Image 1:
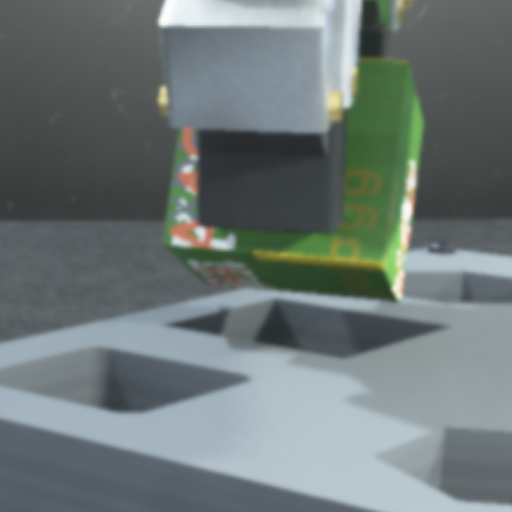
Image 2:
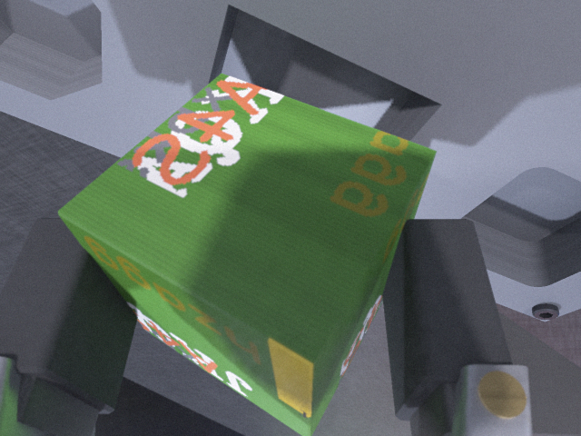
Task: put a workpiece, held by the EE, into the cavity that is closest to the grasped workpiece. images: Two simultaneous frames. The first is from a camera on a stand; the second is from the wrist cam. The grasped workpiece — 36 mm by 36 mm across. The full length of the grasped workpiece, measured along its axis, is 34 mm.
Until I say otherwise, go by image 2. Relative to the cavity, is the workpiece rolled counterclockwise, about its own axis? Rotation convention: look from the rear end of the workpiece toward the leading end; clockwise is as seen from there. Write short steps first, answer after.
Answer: Across its leading end, its midline runs from (236, 153) to (411, 229)
Matched to the cavity, that would run from (238, 128) to (396, 248)
So it's rolled about 23° counterclockwise
=> Yes
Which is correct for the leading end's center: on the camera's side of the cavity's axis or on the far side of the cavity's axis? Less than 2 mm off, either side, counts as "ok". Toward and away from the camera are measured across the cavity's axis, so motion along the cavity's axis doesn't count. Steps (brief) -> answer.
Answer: Image 2: leading end at (317, 188), cavity at (298, 134)
Image 1: leading end at (285, 275), cavity at (307, 325)
Let g be the gap along the axis, d the offset away from image 2's camera, and s the offset to the right in image 2
s ≈ 5.8 mm
In image 2 it looks 8.3 mm out along the axis: 0.69 g + 0.72 d - 0.04 s = 8.3
In image 1 it looks 8.6 mm out along the axis: 0.98 g + 0.06 d - 0.19 s = 8.6
Solving: g = 9.7 mm, d = 2.5 mm
=> Far side
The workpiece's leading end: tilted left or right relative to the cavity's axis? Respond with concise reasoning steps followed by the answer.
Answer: Leading end at (317, 188)
30 mm back along its center line: (215, 322)
If it were straight, that would be at (282, 348)
The difference has a component of 71.9 px left
At about 7.0 px/mm, that's 71.9 / 7.0 = 10.3 mm
Its rear end leans asin(10.3 / 30) = 20° that way, so its leading end points right
=> Right
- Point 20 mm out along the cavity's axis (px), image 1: (314, 213)
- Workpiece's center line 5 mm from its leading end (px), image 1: (289, 246)
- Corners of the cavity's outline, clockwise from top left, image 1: (160, 325), (275, 298), (452, 326), (344, 358)
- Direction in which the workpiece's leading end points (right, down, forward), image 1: [-0.15, 0.99, -0.08]
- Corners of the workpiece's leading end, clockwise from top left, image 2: (222, 72), (437, 149), (393, 281), (247, 210)
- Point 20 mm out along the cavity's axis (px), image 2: (274, 217)
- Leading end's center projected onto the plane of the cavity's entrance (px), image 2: (325, 150)
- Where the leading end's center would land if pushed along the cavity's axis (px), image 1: (282, 330)
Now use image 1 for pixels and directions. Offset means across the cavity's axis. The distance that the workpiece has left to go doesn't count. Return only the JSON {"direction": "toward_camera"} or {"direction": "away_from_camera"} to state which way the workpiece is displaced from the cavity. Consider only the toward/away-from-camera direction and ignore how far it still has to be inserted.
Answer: {"direction": "toward_camera"}
